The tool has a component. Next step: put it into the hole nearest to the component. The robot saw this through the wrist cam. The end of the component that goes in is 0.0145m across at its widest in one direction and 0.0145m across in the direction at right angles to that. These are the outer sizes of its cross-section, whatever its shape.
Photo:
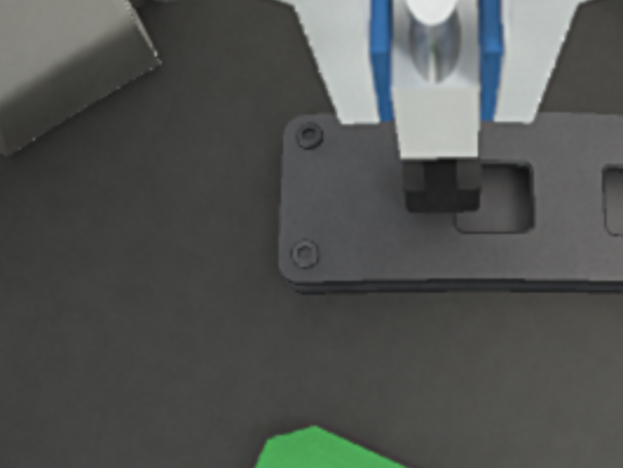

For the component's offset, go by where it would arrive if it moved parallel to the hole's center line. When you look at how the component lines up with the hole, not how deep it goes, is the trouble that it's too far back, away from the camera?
Yes
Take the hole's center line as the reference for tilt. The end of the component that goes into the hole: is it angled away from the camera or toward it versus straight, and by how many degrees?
Toward the camera, 5°
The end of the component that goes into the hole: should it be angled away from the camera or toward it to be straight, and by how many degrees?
Away from the camera, 5°
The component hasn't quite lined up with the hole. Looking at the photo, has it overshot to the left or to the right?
It has overshot to the left.
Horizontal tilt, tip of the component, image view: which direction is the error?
Right
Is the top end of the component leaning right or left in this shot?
Left.
